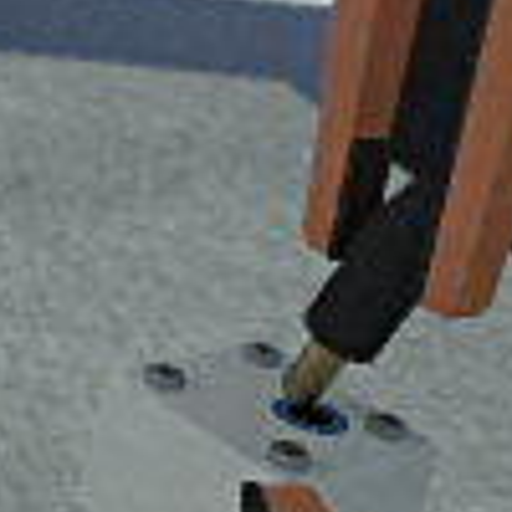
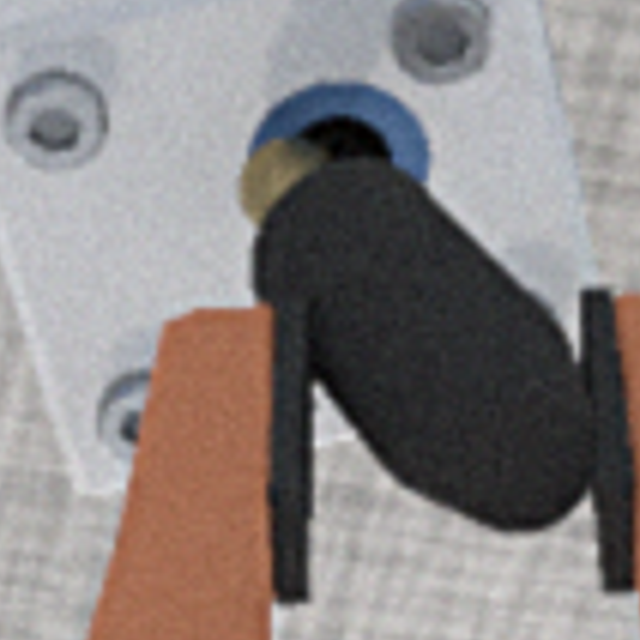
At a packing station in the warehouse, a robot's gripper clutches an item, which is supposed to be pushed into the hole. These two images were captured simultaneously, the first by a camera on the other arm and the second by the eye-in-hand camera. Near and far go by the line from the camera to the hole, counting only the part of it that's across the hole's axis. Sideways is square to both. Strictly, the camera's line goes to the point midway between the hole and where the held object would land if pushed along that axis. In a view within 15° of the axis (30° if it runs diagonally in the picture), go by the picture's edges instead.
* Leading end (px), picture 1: [295, 395]
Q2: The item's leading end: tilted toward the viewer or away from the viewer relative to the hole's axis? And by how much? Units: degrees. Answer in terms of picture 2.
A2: Away, 6°
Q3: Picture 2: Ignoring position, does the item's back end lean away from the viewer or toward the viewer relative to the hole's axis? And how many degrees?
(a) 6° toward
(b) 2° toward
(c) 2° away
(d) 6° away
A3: a
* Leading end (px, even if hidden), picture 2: [280, 178]
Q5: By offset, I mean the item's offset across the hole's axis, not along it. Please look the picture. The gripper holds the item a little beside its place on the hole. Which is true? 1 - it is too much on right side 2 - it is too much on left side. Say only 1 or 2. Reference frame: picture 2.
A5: 2
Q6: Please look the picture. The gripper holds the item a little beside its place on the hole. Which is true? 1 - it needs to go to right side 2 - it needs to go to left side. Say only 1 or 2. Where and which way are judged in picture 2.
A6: 1
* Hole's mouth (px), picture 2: [339, 161]
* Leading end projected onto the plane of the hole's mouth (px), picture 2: [279, 167]
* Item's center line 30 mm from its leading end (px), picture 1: [423, 221]
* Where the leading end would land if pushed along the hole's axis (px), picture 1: [293, 403]
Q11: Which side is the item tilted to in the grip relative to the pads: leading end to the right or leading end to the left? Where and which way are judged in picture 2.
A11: Left
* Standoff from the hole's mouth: 0.0012 m
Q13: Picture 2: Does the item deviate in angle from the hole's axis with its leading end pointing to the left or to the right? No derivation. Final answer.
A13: Left
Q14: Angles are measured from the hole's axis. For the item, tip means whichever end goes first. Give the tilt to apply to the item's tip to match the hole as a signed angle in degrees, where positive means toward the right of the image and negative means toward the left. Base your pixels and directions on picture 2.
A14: +17°
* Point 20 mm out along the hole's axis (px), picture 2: [360, 361]
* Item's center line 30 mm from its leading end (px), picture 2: [484, 411]
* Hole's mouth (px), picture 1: [310, 415]
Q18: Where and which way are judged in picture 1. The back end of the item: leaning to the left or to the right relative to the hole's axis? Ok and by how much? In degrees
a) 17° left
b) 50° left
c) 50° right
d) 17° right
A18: d
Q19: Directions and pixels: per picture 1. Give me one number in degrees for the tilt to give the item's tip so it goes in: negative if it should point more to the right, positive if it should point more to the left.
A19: -17°
